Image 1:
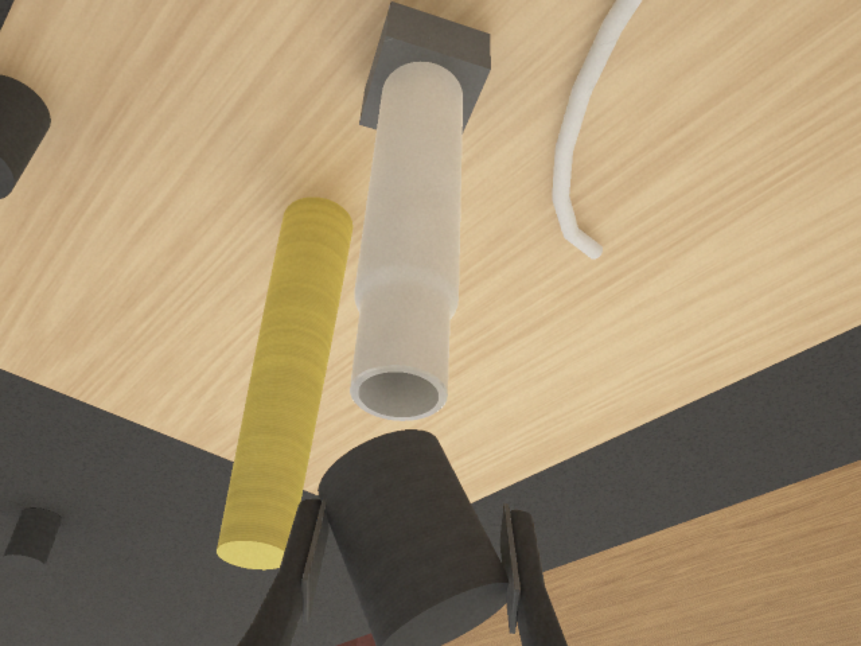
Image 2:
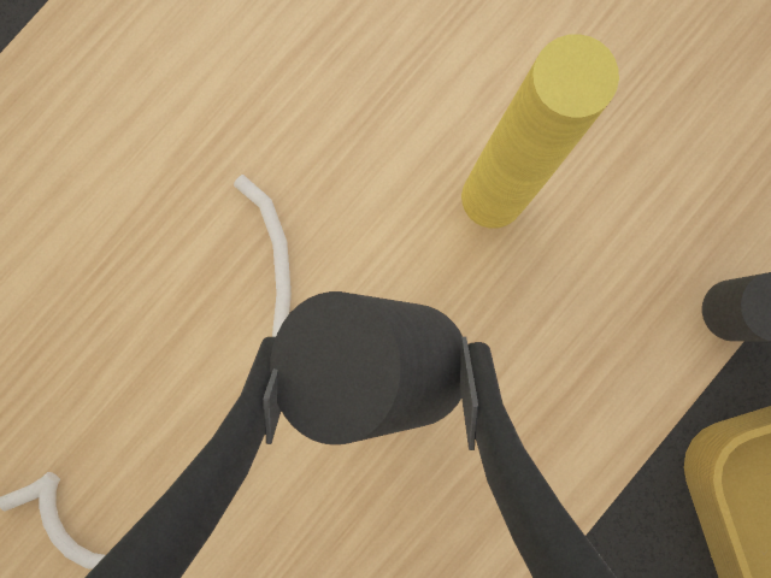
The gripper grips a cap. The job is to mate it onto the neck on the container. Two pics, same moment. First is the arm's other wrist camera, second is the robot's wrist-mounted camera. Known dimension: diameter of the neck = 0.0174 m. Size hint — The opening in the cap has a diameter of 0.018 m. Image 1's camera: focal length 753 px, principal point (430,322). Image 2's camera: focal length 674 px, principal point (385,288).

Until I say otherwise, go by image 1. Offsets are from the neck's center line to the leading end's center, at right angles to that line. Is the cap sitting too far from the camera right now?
Yes
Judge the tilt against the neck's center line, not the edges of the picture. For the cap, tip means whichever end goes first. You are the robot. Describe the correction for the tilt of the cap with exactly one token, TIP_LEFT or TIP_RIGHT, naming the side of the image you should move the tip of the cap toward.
TIP_RIGHT
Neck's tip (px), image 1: (398,395)
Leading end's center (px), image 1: (379,468)
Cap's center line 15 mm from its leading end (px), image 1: (414,546)
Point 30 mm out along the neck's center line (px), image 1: (385,560)
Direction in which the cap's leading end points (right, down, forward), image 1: [-0.41, -0.72, 0.56]
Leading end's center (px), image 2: (412,364)
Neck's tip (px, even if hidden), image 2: (398,381)
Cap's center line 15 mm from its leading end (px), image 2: (373,366)
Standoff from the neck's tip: 12.5 mm
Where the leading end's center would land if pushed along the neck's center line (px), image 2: (411,362)
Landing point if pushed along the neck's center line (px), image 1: (385,406)
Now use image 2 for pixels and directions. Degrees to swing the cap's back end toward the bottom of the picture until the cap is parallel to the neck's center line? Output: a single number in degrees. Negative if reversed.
1
